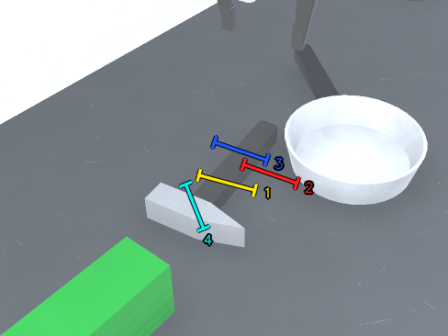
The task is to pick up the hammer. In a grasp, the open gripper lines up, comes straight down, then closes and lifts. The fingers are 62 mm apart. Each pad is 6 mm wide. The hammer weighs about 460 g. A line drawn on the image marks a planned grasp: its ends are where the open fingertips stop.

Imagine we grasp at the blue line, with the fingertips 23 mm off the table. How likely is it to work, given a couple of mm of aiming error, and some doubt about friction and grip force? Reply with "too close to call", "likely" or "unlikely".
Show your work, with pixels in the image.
Open fingertips: (214, 142) and (266, 160)
Way in: clear.
Between the pads: nothing. They close 4 mm short of it.
Answer: unlikely
